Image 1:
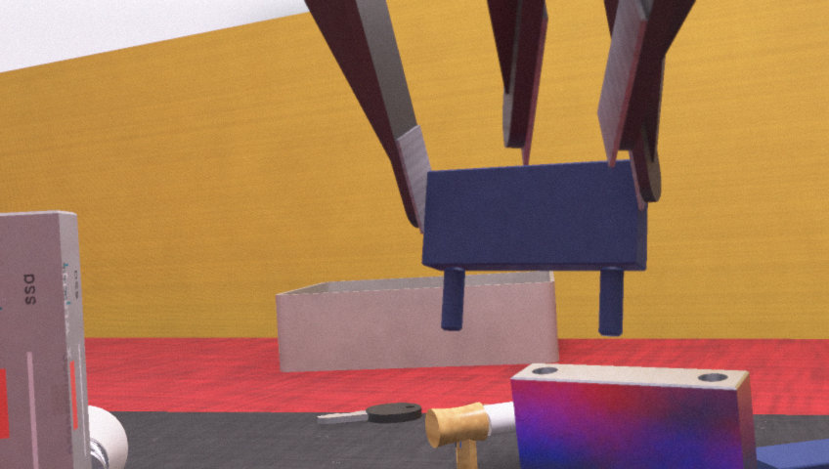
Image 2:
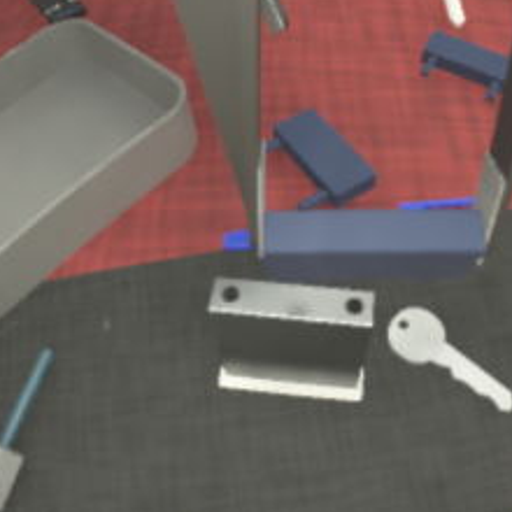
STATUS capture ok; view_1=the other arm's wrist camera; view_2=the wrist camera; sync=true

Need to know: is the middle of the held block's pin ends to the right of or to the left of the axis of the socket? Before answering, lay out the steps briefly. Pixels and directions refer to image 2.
Leading end at (362, 276), socket at (292, 300)
Gap along the axis ≈ 9.0 mm
Pushed straight in, it lands at (359, 295)
Its miss has a component of 66.7 px right
Scale that way ≈ 3.61 px/mm
Offset = 66.7 / 3.61 = 18.5 mm
So: right
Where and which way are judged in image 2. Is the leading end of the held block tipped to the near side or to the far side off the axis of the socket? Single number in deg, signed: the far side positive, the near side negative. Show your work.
If it were straight, the held block would be seen about 36° from end-on
It's seen about 17° from end-on
Its rear end leans 36 - 17 = 19° to the near side, so its leading end points to the far side
So: 19
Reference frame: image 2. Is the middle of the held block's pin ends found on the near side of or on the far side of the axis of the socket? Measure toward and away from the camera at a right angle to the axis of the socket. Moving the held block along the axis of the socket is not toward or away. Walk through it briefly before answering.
Image 2: leading end at (362, 276), socket at (292, 300)
Image 1: leading end at (527, 333), socket at (624, 373)
Let g be the gap along the axis, d the offset away from image 2's camera, and s the offset to the right in image 2
s ≈ 18.5 mm
In image 2 it looks 6.1 mm out along the axis: 0.53 g + 0.84 d - 0.1 s = 6.1
In image 1 it looks 9.5 mm out along the axis: 0.96 g - 0.26 d + 0.1 s = 9.5
Solving: g = 9.0 mm, d = 3.8 mm
So: far side
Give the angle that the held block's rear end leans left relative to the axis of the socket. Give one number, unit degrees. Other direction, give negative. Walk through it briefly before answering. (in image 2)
Leading end at (362, 276)
30 mm back along its center line: (373, 237)
If it were straight, that would be at (376, 199)
The difference has a component of 1.3 px left
At about 4.61 px/mm, that's 1.3 / 4.61 = 0.3 mm
Its rear end leans asin(0.3 / 30) = 1° that way, so its leading end points right
So: 1
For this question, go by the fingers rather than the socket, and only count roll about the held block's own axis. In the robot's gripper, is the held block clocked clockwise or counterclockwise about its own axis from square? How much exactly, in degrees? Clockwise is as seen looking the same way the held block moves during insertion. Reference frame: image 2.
counterclockwise, 1 deg
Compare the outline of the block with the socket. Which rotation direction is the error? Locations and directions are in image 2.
Counterclockwise
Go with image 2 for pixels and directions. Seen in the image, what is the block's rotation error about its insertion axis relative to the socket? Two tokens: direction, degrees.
anticlockwise 6
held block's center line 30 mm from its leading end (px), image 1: (533, 191)
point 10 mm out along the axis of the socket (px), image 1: (619, 325)
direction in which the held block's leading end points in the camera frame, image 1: [-0.06, 0.98, -0.17]
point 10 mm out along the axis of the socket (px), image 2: (292, 279)
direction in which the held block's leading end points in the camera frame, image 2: [0.07, 0.23, 0.97]
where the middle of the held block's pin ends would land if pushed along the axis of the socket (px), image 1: (532, 375)
